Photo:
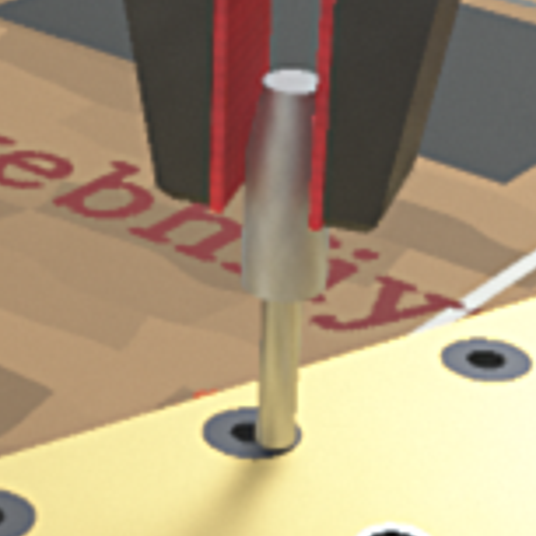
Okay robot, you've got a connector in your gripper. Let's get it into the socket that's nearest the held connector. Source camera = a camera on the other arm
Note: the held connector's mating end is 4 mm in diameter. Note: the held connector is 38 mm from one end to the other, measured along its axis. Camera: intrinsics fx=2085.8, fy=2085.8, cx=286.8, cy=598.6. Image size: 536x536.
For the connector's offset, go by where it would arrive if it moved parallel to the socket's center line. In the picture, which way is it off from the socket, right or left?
right
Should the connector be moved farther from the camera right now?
Yes
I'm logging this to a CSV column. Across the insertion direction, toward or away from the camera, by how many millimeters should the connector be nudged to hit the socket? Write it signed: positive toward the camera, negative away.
-2.0
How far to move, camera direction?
2.0 mm away from the camera.
